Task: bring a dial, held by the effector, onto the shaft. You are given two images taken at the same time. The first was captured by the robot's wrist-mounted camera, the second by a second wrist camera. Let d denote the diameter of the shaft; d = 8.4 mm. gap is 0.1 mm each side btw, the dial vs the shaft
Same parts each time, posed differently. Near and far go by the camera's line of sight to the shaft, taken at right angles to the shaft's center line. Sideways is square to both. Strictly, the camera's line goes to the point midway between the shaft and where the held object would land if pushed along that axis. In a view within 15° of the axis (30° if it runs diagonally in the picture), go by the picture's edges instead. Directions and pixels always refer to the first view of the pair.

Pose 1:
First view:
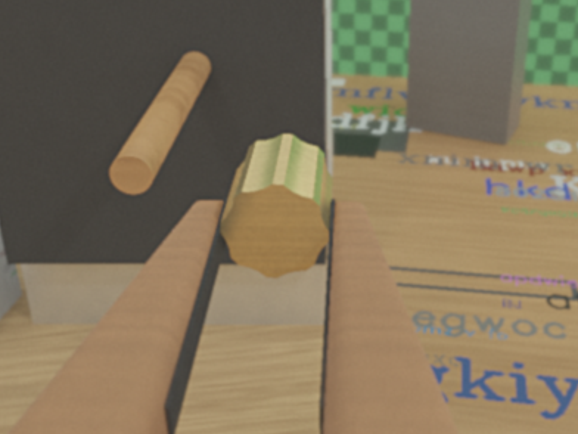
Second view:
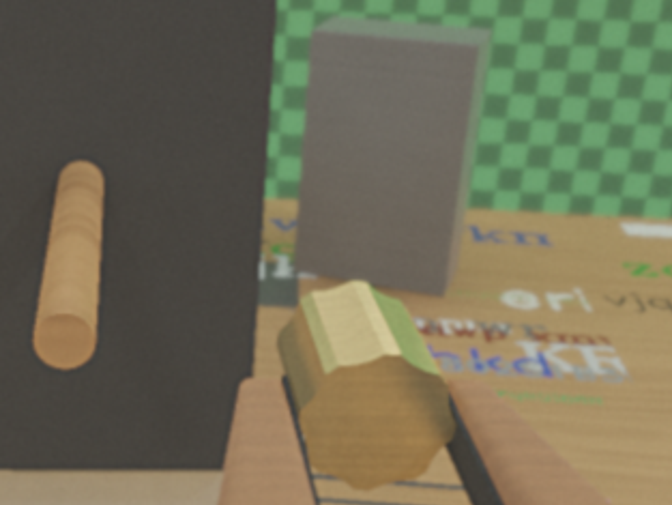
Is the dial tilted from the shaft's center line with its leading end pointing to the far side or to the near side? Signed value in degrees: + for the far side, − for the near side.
0
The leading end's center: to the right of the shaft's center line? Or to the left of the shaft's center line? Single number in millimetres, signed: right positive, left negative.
25.3

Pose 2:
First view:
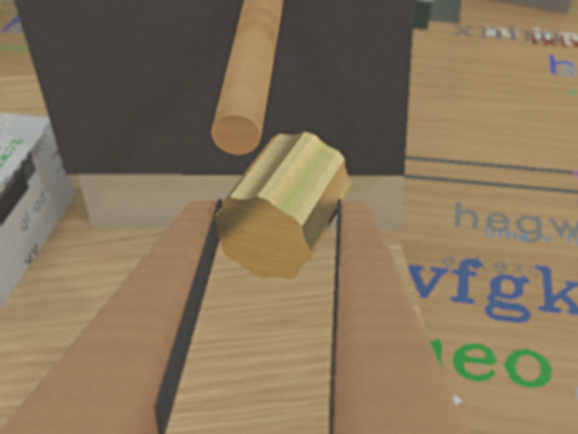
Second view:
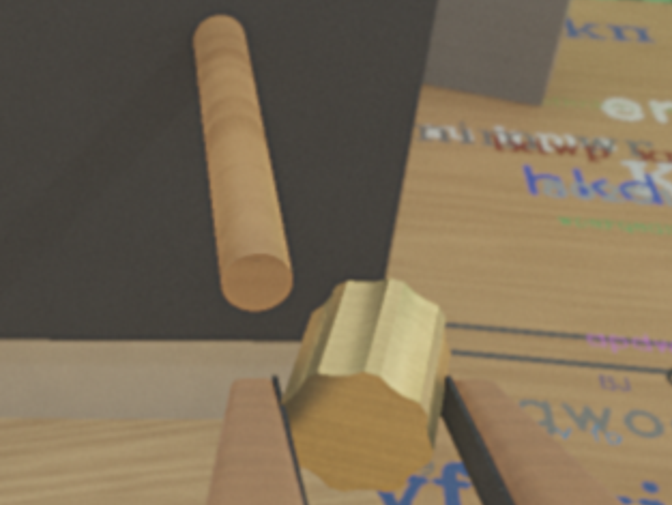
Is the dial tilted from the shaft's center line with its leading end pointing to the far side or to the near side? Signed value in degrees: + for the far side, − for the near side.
0
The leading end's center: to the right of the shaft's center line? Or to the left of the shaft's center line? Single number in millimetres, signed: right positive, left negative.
12.5

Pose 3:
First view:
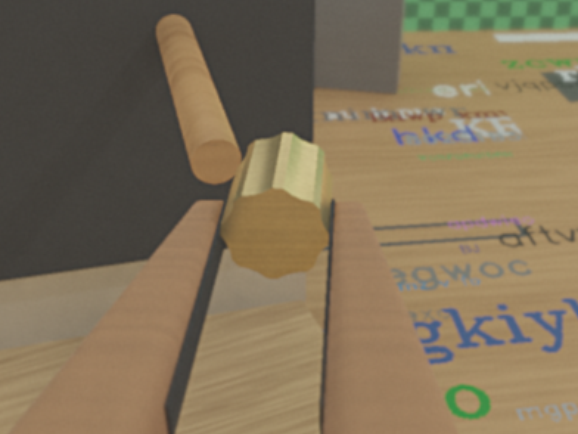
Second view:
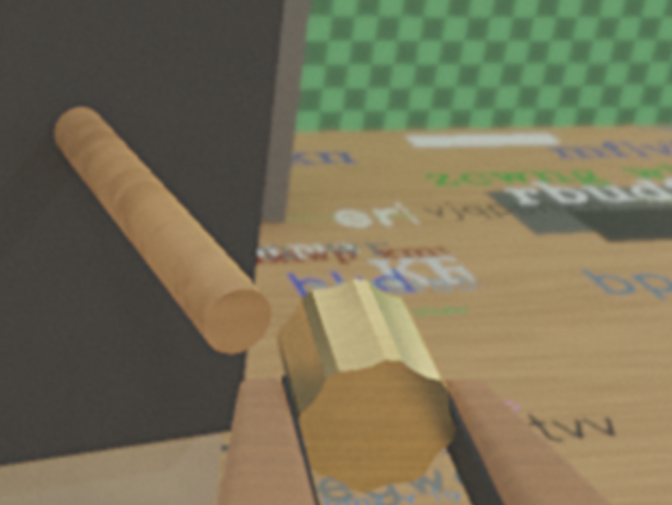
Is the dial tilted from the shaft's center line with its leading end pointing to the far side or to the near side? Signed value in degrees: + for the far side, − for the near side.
6
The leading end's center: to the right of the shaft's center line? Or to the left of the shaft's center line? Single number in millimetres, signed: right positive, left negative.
9.6
